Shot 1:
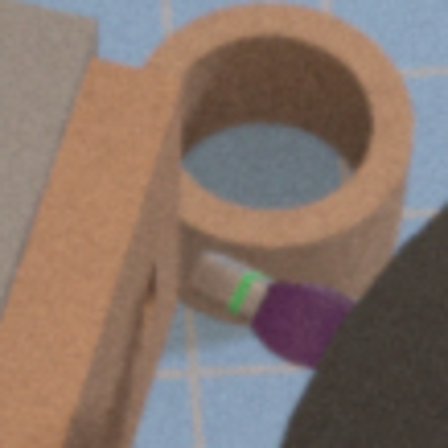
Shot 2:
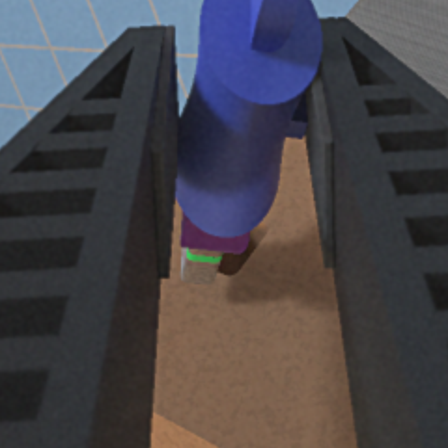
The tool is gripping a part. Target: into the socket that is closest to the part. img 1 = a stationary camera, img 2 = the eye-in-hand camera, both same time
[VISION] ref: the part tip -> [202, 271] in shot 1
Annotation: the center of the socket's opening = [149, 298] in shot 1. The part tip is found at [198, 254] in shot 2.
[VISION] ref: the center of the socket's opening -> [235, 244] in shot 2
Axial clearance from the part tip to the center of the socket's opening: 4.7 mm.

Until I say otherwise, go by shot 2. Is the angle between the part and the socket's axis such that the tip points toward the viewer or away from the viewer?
Away
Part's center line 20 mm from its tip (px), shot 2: [231, 134]
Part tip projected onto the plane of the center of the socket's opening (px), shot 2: [200, 284]
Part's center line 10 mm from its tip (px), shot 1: [301, 320]
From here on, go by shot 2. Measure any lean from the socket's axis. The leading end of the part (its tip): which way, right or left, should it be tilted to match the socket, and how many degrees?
Right, 12°
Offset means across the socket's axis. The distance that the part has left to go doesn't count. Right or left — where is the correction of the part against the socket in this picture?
Right
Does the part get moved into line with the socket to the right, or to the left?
right
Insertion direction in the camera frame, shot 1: [-0.96, -0.24, 0.15]
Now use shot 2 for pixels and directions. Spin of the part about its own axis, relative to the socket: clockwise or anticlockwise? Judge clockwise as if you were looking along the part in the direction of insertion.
Anticlockwise
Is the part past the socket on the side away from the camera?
No
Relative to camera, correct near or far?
Far
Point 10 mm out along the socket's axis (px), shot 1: [256, 324]
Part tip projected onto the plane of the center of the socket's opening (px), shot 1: [151, 258]
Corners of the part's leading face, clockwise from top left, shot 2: [183, 223], [216, 227], [214, 287], [179, 284]
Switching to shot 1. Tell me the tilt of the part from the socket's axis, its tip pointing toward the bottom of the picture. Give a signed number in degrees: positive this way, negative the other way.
-13
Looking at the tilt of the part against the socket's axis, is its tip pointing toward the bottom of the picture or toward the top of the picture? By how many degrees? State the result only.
Up, 13 degrees
